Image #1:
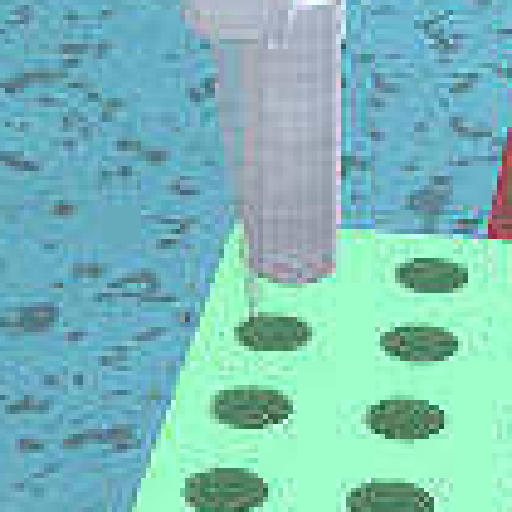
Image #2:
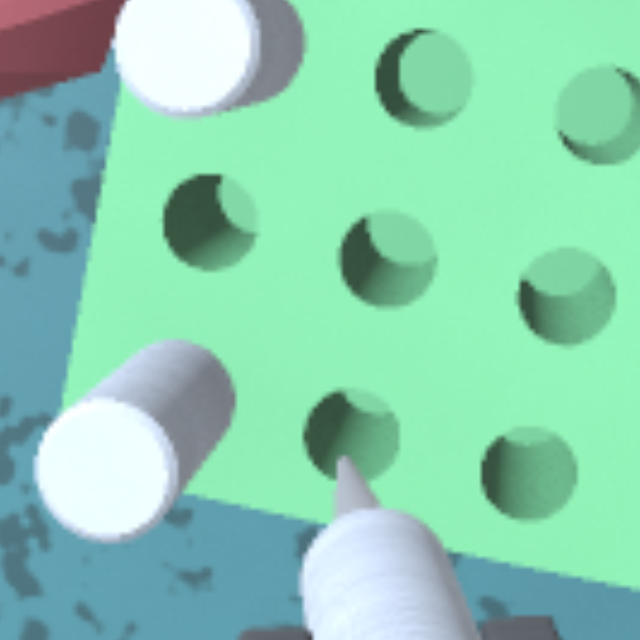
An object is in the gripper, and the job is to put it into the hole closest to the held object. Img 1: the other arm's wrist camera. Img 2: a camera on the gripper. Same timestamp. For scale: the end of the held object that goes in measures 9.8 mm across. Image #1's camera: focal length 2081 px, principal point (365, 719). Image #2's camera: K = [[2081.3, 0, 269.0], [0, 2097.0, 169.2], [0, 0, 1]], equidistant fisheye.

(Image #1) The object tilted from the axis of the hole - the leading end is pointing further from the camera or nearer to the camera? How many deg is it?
further, 9°
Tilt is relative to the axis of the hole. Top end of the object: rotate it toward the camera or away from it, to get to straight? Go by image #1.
Away
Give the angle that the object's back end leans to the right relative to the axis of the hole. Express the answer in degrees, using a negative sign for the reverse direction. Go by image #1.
-2
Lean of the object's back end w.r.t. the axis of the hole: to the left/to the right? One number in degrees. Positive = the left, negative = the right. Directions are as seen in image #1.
2
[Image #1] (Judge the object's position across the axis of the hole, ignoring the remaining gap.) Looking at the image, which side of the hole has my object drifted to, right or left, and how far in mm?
Left, 3.0 mm
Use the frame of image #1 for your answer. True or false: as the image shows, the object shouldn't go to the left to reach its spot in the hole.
True
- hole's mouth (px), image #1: (272, 332)
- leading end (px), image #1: (254, 315)
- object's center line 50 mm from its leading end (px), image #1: (240, 34)
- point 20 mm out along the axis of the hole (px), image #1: (271, 219)
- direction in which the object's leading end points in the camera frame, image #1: [0.00, 0.67, 0.74]
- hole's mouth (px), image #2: (352, 436)
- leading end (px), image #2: (344, 462)
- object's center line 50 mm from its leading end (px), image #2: (373, 571)
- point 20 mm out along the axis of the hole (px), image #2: (338, 467)
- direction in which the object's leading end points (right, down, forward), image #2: [-0.03, -0.10, 0.99]
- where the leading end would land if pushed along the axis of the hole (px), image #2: (346, 458)
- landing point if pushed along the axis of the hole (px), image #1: (254, 331)
